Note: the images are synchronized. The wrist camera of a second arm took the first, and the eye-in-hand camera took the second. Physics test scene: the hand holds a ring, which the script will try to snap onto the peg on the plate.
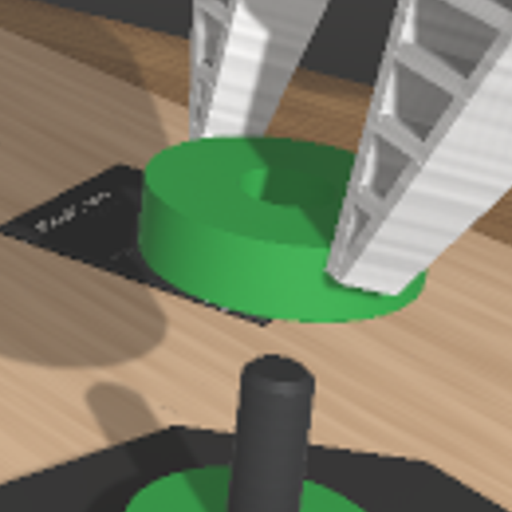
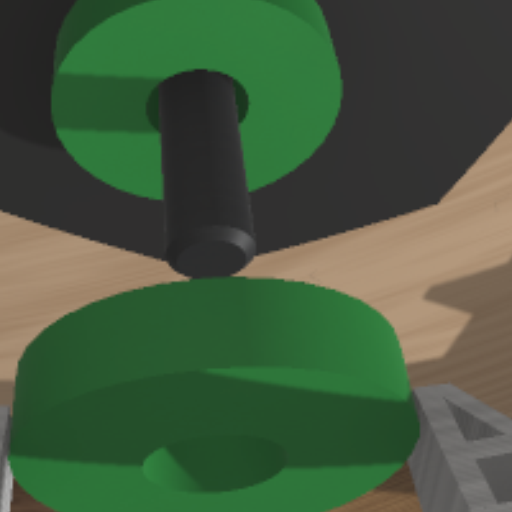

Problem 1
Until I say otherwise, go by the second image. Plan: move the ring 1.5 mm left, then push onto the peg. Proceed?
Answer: Not yet. That move goes the wrong way. Shift the ring 1.5 mm right. Then push it straight on.

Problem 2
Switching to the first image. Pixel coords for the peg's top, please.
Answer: (279, 368)

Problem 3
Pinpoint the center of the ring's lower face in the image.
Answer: (280, 257)

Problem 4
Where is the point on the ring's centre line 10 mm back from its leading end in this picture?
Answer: (286, 199)

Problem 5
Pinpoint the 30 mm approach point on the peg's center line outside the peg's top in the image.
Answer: (299, 195)

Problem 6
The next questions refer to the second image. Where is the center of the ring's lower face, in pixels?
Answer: (209, 382)

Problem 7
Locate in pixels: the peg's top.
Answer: (211, 261)

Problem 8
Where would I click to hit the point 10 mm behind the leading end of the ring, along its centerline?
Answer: (214, 451)

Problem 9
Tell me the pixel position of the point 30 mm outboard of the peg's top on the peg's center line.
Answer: (228, 453)

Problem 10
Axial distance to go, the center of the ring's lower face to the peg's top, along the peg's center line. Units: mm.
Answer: 18.8 mm

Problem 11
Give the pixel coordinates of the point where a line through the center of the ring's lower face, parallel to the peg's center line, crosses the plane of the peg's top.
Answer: (200, 267)

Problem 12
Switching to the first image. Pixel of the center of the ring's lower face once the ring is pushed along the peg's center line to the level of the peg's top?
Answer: (267, 364)
